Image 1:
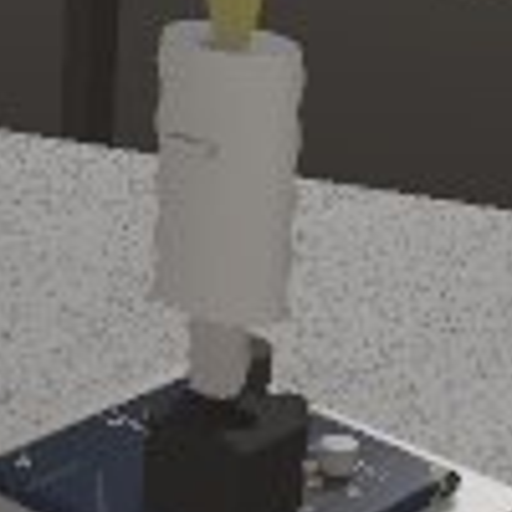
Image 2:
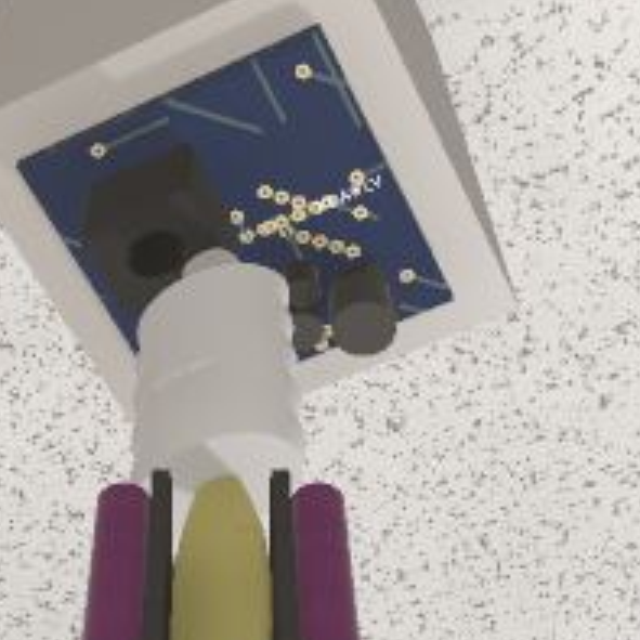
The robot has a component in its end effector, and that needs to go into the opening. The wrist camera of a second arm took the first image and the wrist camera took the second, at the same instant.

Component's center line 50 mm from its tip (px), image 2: [220, 582]
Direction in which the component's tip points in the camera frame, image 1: [-0.06, 0.89, 0.45]
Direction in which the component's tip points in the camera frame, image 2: [-0.02, -0.46, 0.89]
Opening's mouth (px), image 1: [227, 416]
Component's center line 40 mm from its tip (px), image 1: [232, 19]
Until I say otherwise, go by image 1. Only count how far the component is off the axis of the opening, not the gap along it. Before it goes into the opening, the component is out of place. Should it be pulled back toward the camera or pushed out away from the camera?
Pulled back
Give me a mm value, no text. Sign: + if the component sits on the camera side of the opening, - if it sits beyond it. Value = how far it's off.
-6.0
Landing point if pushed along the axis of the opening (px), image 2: [211, 264]
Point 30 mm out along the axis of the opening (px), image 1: [249, 142]
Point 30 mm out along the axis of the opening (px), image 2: [141, 422]
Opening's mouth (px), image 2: [156, 254]
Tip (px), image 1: [216, 388]
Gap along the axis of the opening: 0.02 cm
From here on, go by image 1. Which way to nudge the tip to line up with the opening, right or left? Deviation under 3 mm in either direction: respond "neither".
neither
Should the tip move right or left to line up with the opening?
Right
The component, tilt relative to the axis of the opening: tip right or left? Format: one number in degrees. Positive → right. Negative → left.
+2
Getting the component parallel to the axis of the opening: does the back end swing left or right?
Right
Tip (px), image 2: [211, 266]
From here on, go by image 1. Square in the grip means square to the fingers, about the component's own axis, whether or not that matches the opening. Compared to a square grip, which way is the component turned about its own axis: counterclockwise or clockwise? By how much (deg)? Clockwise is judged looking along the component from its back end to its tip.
Counterclockwise, 28°
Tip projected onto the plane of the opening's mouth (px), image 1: [216, 390]
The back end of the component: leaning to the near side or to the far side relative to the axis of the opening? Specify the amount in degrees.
Far side, 1°
